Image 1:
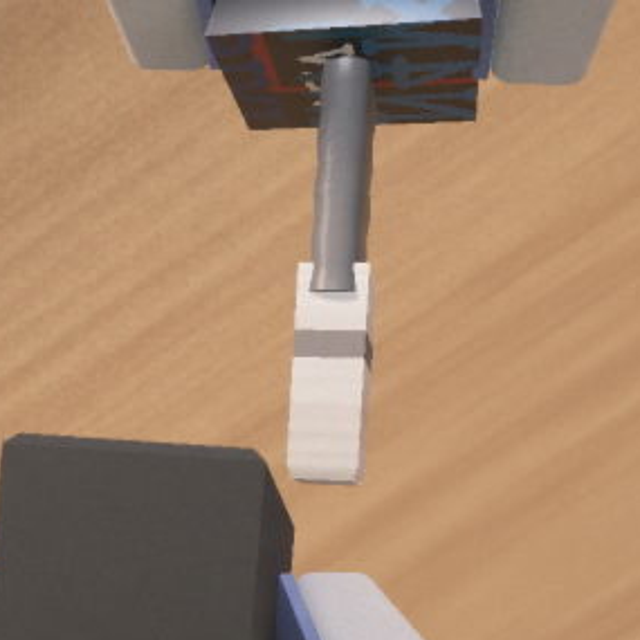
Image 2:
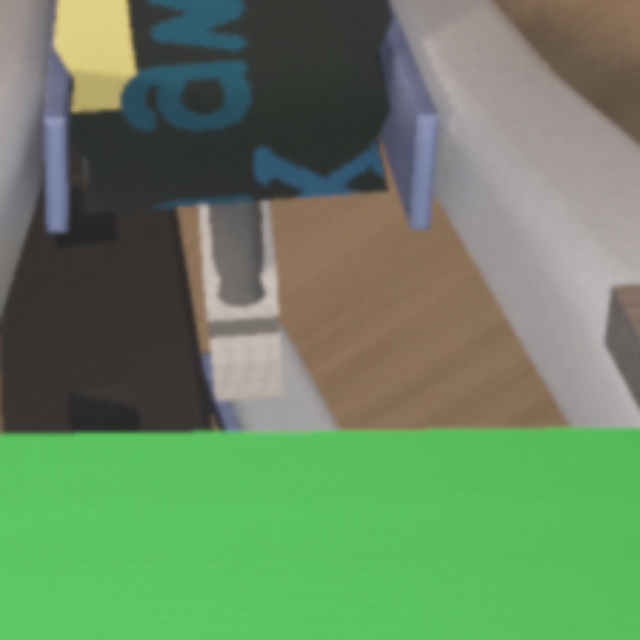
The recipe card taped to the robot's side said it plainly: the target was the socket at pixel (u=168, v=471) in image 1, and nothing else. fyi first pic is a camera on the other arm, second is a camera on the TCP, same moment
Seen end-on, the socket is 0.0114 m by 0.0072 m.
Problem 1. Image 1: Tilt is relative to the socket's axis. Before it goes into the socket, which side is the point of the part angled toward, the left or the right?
It's angled toward the right.

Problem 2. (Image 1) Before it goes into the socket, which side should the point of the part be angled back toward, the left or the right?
It should be angled back toward the left.

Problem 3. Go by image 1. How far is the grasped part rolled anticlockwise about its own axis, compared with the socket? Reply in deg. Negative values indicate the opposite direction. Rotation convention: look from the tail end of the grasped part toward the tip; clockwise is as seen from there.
-5

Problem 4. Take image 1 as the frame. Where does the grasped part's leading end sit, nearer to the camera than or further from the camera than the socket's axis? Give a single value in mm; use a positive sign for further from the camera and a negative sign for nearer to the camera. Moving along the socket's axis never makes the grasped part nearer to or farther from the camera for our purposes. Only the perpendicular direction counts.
5

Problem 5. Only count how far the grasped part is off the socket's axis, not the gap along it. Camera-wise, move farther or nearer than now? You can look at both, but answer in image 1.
Nearer

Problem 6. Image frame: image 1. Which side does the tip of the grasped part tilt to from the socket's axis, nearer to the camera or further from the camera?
Further

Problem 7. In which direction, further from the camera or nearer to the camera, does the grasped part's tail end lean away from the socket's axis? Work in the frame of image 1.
Nearer

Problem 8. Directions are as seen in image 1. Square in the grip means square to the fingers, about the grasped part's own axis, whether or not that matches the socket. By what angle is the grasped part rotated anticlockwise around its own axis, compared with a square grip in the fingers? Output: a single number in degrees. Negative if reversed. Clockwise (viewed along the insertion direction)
0

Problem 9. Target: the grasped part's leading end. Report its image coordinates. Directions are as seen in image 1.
(326, 482)

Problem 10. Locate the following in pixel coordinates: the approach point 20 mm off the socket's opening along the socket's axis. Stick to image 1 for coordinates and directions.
(186, 278)

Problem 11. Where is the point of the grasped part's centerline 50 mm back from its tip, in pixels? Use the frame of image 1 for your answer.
(354, 6)

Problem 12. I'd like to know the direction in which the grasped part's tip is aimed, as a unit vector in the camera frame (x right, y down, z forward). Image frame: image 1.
[-0.06, 1.00, -0.01]

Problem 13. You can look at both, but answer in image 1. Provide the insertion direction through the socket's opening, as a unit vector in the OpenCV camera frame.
[-0.10, 0.99, -0.06]

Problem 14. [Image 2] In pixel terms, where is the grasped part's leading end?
(245, 359)

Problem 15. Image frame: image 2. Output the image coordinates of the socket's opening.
(106, 432)

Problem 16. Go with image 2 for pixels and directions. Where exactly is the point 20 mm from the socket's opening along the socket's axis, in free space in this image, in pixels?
(88, 306)

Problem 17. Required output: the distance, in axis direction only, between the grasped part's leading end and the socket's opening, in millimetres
1 mm

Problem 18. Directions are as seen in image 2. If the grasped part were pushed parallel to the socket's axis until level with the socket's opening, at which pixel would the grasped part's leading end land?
(245, 363)

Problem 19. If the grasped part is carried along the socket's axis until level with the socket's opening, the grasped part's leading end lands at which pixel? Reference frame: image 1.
(325, 489)
